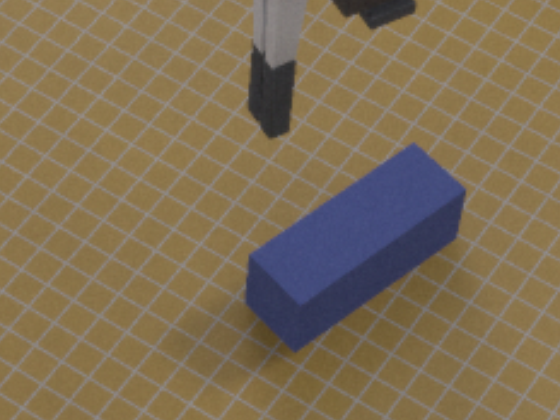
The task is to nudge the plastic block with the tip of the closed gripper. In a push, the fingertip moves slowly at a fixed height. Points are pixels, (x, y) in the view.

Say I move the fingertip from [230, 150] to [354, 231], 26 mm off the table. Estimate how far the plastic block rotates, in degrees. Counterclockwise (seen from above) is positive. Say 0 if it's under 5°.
0
